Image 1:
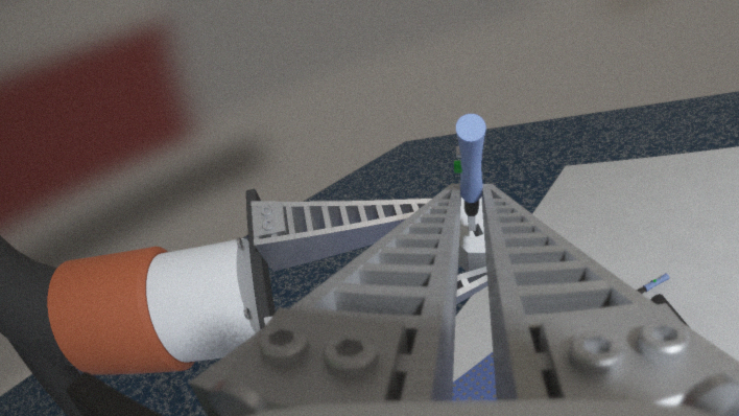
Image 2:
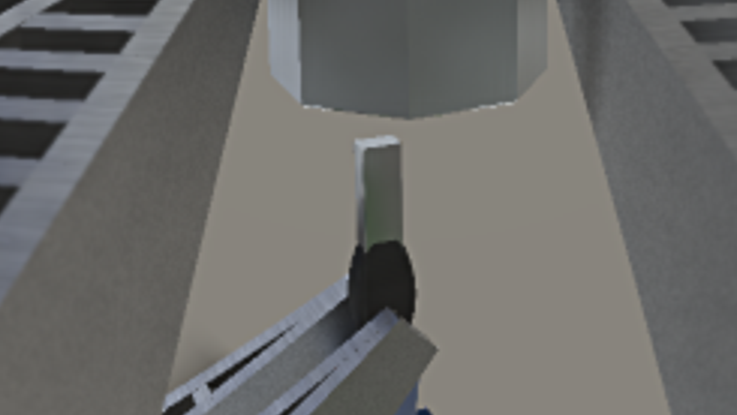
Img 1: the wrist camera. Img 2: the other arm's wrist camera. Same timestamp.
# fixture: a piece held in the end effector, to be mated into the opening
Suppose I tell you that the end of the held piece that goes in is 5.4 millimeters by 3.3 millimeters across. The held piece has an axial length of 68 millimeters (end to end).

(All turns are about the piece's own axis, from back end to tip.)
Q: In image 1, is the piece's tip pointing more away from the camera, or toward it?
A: Away
